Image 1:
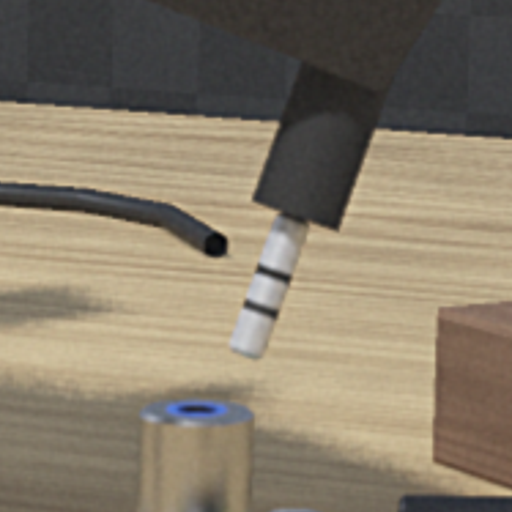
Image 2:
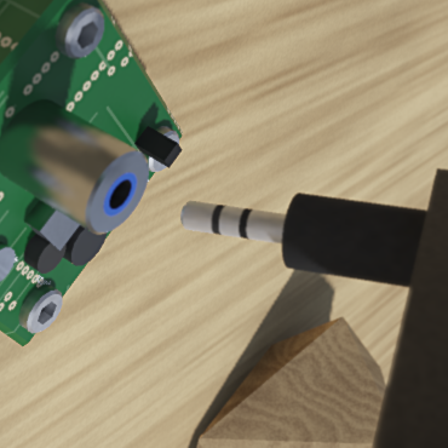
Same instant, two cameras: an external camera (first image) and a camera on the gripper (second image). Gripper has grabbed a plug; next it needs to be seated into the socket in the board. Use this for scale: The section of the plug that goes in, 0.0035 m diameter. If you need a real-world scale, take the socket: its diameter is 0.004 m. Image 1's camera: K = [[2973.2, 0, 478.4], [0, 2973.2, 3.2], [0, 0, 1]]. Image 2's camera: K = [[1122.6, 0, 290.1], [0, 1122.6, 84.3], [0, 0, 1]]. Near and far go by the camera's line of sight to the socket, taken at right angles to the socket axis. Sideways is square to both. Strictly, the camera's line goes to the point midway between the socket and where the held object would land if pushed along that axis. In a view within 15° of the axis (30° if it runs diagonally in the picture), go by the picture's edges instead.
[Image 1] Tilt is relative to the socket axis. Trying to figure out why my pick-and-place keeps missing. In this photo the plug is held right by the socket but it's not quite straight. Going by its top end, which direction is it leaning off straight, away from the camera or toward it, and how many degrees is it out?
Away from the camera, 9.3°

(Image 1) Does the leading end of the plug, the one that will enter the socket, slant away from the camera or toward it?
toward

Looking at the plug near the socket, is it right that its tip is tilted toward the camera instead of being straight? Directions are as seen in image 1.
Yes

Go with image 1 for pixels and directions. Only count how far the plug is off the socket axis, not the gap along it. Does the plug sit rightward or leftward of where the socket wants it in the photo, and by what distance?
Rightward, 4 mm

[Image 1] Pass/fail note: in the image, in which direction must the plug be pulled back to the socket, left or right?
Left

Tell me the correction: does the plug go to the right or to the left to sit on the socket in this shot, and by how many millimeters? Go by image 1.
To the left, 4 millimeters

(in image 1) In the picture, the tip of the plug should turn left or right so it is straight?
right

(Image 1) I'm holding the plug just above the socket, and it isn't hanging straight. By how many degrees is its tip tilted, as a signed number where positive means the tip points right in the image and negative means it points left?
-18.3°

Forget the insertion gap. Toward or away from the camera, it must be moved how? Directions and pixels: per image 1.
Away from the camera

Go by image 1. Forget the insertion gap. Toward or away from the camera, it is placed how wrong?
Too much toward the camera
